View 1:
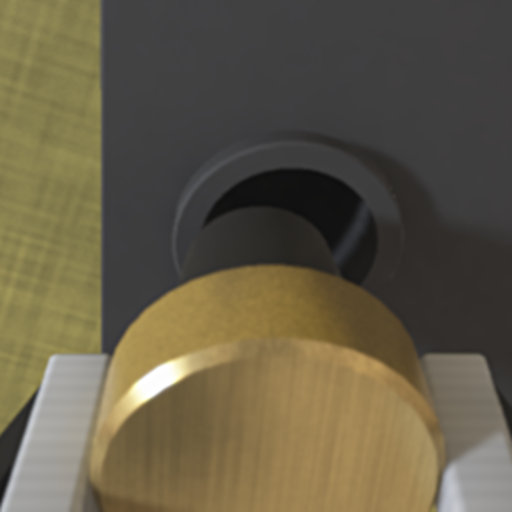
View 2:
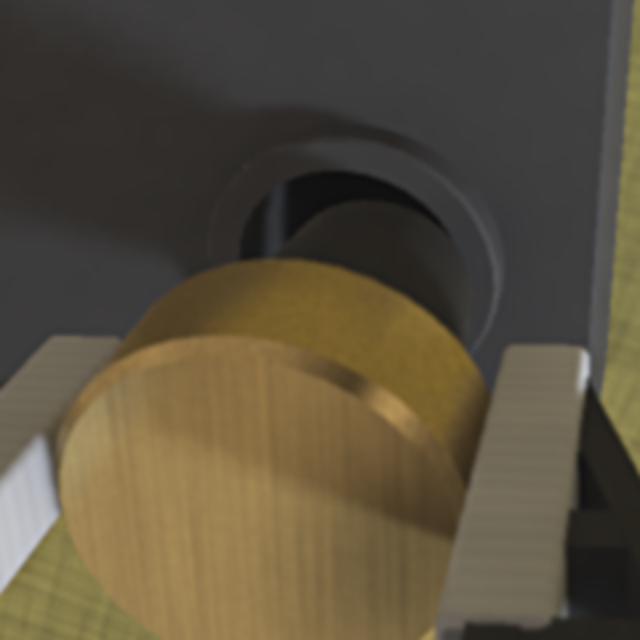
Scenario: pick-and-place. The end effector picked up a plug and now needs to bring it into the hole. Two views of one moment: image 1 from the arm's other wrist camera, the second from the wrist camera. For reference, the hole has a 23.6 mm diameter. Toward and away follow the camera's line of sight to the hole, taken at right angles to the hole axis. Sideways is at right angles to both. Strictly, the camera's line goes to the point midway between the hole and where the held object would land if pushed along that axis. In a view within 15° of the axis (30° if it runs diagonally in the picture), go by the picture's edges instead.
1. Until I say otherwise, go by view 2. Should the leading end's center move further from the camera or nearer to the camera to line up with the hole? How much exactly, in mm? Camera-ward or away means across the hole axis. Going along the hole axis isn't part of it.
Further, 2.9 mm
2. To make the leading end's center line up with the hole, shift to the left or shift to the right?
Left
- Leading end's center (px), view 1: [258, 269]
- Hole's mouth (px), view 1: [288, 246]
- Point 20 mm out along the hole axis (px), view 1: [302, 357]
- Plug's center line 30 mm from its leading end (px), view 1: [269, 475]
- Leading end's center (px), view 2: [379, 284]
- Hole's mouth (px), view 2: [350, 272]
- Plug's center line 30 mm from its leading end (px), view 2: [264, 515]
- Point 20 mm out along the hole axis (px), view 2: [279, 403]
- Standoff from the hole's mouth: 3.3 mm
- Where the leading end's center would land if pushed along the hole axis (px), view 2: [388, 265]
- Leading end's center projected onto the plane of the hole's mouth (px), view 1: [257, 254]
